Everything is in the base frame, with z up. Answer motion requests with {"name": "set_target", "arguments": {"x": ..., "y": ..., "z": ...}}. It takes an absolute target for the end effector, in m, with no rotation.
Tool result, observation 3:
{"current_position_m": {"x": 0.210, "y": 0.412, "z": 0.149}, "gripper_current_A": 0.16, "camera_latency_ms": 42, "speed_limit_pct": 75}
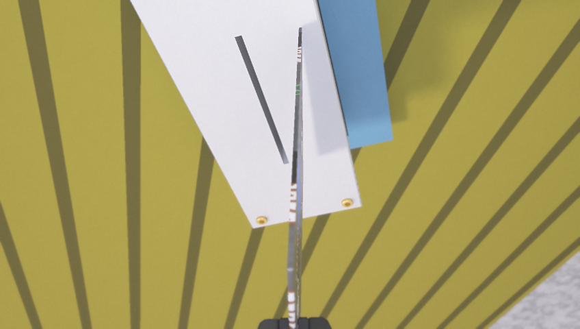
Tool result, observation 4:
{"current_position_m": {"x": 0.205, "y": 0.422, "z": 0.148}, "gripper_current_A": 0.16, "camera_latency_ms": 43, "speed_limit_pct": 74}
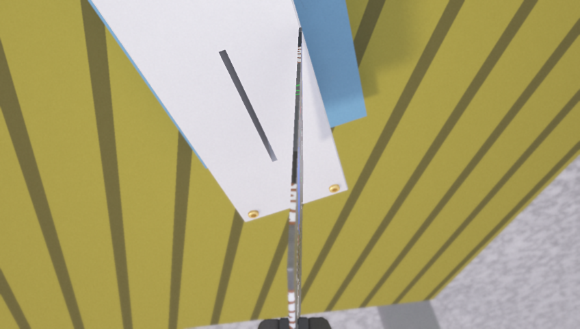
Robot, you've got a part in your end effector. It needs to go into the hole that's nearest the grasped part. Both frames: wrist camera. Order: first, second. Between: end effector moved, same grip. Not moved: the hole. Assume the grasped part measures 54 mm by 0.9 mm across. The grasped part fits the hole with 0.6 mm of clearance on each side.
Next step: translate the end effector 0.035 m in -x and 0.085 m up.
{"name": "set_target", "arguments": {"x": 0.170, "y": 0.422, "z": 0.233}}
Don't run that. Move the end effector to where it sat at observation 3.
{"name": "set_target", "arguments": {"x": 0.210, "y": 0.412, "z": 0.149}}
